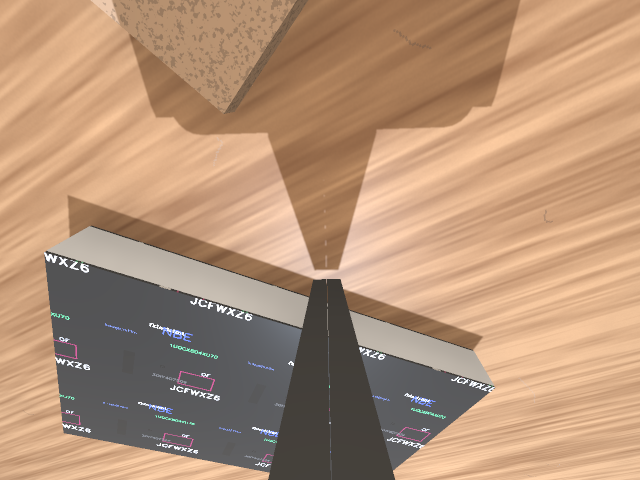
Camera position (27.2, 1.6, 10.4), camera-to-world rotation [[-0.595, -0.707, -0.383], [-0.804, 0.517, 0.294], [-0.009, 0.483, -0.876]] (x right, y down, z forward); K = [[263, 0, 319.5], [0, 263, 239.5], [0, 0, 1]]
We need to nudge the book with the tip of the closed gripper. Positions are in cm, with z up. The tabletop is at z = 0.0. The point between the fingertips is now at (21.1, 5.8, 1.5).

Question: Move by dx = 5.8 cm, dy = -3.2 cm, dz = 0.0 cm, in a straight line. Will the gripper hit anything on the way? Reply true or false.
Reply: false

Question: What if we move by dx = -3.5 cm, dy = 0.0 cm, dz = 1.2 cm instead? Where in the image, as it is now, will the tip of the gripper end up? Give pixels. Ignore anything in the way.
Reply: (373, 357)

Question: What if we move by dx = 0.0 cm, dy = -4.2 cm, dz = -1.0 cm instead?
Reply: (407, 229)

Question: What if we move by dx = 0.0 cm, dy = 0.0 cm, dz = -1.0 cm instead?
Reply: (326, 277)

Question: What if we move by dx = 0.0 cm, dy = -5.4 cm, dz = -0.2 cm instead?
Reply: (441, 223)
